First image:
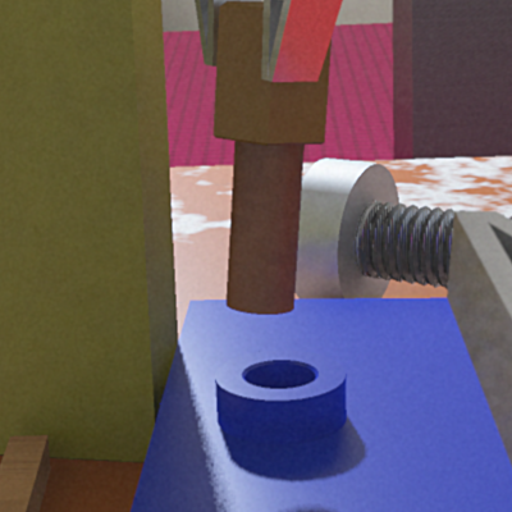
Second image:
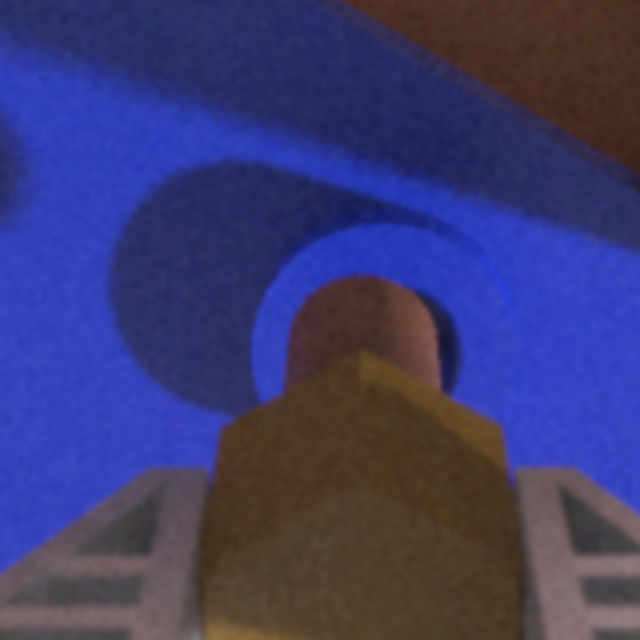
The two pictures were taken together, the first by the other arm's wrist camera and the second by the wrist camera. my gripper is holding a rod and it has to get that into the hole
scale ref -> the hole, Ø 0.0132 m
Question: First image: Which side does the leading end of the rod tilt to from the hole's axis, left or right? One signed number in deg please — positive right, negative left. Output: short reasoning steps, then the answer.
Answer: Leading end at (259, 305)
30 mm back along its center line: (269, 141)
If it were straight, that would be at (254, 144)
The difference has a component of 15.3 px right
At about 5.71 px/mm, that's 15.3 / 5.71 = 2.7 mm
Its rear end leans asin(2.7 / 30) = 5° that way, so its leading end points left
=> -5
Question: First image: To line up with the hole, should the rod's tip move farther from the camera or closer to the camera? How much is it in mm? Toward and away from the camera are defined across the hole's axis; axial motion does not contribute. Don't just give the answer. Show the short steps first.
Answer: The first image: leading end at (259, 305), hole at (280, 374)
The second image: leading end at (362, 345), hole at (384, 355)
Let g be the gap along the axis, d the offset away from the first image's camera, and s the offset to the right in the first image
s ≈ -3.3 mm
In the first image it looks 12.3 mm out along the axis: 0.92 g + 0.38 d = 12.3
In the second image it looks -1.9 mm across the axis (right is positive): 0.94 d - 0.34 s = -1.9
Solving: g = 14.7 mm, d = -3.2 mm
=> Farther, 3.2 mm
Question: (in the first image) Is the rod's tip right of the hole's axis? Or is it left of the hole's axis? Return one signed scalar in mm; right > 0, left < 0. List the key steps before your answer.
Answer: Leading end at (259, 305), hole at (280, 374)
Gap along the axis ≈ 14.6 mm
Pushed straight in, it lands at (262, 381)
Its miss has a component of 17.9 px left
Scale that way ≈ 5.45 px/mm
Offset = 17.9 / 5.45 = 3.3 mm
=> -3.3
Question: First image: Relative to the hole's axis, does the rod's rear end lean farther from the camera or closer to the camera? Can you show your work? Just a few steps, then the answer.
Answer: Leading end at (259, 305)
30 mm back along its center line: (269, 141)
If it were straight, that would be at (254, 144)
The difference has a component of 3.5 px farther from the camera
At about 1.33 px/mm, that's 3.5 / 1.33 = 2.6 mm
Its rear end leans asin(2.6 / 30) = 5° that way, so its leading end points closer to the camera
=> Farther
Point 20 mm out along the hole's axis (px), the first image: (276, 271)
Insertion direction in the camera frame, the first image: [0.05, 0.96, 0.27]
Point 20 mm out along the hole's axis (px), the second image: (377, 413)
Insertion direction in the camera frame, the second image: [0.04, -0.28, 0.96]
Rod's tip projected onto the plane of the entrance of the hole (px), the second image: (368, 308)
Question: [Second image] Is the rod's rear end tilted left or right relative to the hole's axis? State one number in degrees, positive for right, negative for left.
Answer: 2
